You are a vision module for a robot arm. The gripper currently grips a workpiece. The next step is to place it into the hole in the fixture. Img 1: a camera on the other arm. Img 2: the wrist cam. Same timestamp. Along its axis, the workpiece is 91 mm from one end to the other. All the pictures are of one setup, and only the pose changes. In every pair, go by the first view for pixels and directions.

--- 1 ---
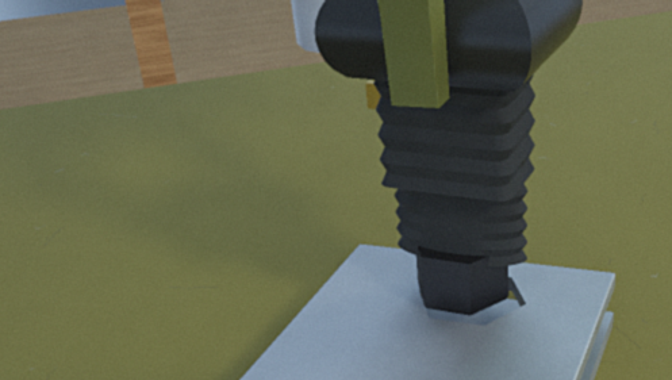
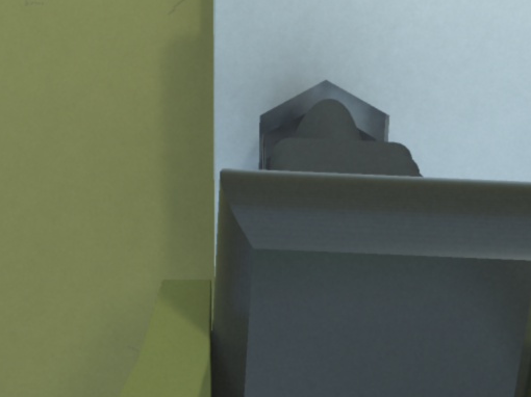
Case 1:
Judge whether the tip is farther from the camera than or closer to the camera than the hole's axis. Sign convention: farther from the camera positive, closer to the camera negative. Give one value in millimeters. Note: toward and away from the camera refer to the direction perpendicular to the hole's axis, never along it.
2.5

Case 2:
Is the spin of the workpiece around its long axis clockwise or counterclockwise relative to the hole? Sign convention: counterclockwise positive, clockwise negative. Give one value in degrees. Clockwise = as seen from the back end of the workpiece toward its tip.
-2.7

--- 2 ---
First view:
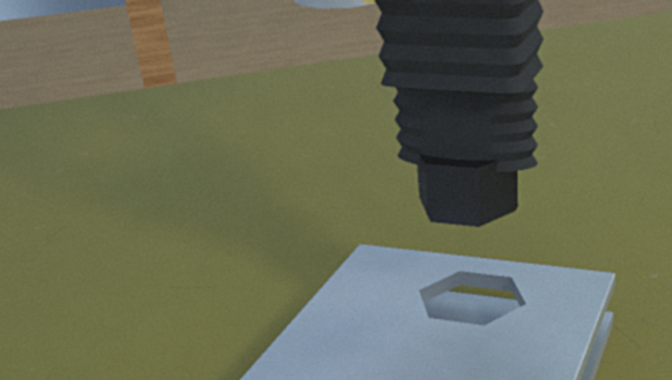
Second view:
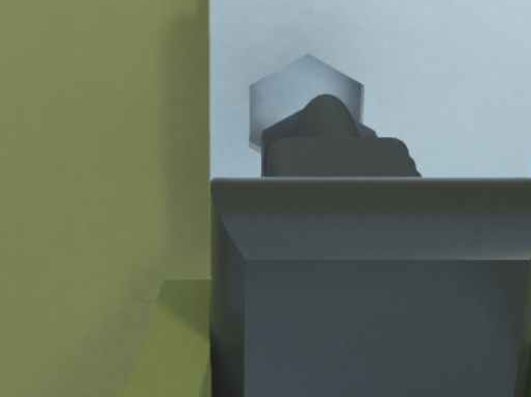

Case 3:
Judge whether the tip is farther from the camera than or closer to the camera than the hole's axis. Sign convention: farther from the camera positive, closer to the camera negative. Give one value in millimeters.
0.0

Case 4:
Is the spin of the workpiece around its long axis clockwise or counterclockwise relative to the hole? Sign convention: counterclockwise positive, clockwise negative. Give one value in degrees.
0.0
